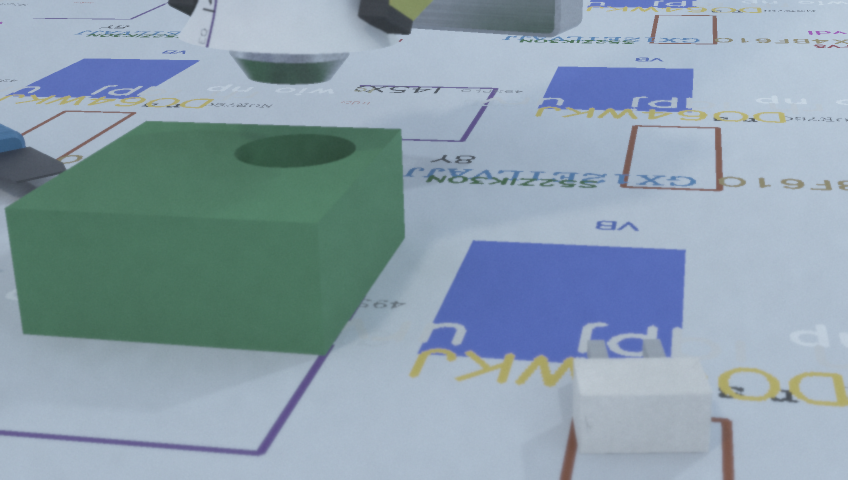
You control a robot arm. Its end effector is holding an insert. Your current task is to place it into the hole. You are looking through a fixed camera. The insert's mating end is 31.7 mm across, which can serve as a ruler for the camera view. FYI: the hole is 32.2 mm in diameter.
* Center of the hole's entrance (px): x=295, y=150
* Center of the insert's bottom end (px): x=289, y=77
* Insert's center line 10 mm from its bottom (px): x=289, y=39
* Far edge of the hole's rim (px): x=294, y=134
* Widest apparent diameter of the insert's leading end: 83 px
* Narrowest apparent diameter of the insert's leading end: 14 px
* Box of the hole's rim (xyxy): [234, 134, 355, 167]
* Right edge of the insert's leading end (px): x=331, y=78
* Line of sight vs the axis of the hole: 74°
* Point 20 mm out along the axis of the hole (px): x=290, y=75
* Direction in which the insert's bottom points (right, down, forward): [-0.03, 0.96, 0.29]
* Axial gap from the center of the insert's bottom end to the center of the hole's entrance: 17.4 mm
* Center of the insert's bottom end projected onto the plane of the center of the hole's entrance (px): x=293, y=140
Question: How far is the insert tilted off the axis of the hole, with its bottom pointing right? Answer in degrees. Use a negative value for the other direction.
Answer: -4
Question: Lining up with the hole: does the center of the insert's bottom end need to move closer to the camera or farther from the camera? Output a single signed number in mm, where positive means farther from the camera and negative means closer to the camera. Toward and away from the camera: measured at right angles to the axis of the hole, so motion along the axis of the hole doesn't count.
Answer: -9.8
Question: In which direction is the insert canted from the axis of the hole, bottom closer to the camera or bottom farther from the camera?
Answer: Closer
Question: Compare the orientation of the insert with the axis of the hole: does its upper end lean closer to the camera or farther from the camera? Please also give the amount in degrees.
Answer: 3° farther
